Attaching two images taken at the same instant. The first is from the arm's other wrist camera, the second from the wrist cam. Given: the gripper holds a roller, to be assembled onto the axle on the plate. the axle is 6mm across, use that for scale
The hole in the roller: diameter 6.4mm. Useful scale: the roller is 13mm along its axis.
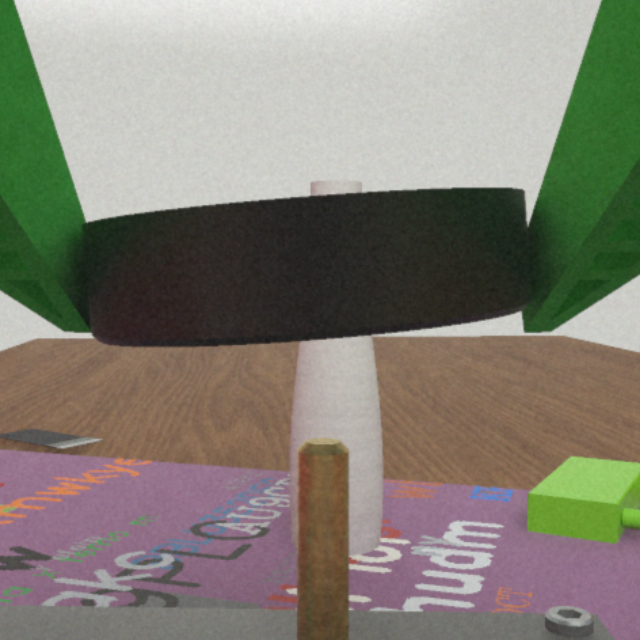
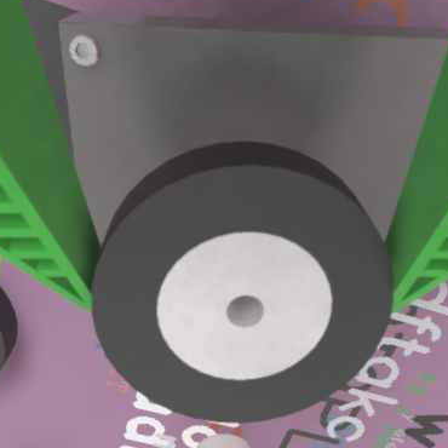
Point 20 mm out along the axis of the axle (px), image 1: x=323, y=265
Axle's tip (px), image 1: x=323, y=441
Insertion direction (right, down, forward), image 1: [0.00, 1.00, 0.04]
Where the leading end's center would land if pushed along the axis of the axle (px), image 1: x=311, y=434

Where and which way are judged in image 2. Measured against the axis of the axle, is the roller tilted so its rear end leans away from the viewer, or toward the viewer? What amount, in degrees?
Toward, 1 degree

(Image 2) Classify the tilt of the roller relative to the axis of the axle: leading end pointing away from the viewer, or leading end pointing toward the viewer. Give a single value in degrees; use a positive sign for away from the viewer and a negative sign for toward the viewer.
1
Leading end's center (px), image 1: x=311, y=320
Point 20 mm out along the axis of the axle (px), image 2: x=232, y=272
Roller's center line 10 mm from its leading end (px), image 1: x=305, y=235
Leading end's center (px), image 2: x=239, y=273

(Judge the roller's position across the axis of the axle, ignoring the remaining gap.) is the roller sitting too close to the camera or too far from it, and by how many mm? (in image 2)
too far from the camera, 4 mm
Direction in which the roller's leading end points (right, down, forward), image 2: [-0.08, -0.51, 0.85]
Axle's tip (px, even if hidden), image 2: x=233, y=223

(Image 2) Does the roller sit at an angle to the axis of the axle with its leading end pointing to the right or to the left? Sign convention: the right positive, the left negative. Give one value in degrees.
-4

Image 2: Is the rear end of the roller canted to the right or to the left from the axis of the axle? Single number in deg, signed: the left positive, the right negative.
-4
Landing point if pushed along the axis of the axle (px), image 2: x=239, y=241

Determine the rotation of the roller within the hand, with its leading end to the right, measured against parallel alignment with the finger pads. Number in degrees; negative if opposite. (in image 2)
-4

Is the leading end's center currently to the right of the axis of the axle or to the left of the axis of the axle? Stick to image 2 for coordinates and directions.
Right

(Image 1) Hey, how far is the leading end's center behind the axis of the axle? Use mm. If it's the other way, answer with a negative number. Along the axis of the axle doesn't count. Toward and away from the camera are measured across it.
4

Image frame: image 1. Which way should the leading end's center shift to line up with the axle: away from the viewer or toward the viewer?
Toward
